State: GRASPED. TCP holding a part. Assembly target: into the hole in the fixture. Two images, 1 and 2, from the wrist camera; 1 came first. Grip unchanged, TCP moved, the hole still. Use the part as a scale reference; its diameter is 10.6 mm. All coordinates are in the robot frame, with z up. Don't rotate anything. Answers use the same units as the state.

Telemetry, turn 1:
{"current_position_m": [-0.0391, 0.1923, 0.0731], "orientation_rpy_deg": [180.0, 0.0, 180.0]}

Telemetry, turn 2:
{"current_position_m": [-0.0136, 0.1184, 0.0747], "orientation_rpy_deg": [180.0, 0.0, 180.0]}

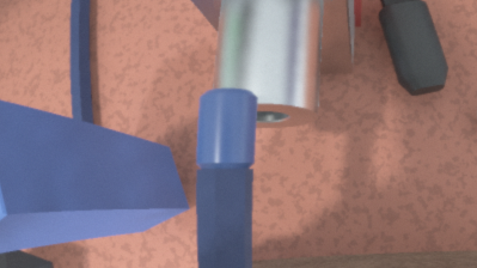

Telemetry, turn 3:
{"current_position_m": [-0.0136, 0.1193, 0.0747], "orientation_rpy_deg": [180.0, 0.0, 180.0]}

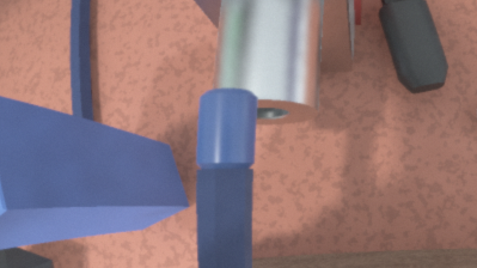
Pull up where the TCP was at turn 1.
[-0.0391, 0.1923, 0.0731]
